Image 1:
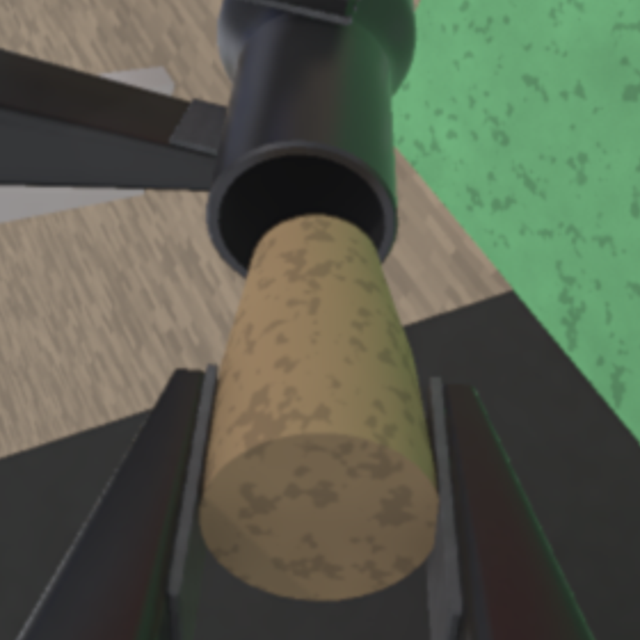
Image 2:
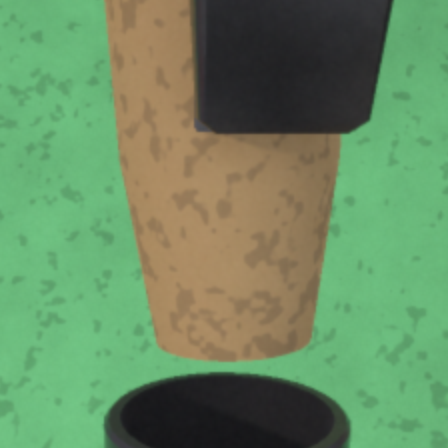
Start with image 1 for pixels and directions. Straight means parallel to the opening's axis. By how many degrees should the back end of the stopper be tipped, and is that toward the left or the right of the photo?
3°, toward the left.

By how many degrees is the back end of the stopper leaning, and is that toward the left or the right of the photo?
3°, toward the right.

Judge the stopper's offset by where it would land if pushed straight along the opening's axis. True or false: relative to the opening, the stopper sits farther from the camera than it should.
True

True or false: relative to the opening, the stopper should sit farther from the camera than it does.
False

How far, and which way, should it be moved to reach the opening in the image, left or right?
1.8 mm left

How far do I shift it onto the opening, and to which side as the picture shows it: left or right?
1.8 mm to the left

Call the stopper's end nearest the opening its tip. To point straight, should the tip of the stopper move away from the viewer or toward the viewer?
toward

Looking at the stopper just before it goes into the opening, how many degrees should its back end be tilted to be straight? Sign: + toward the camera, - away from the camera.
-2°
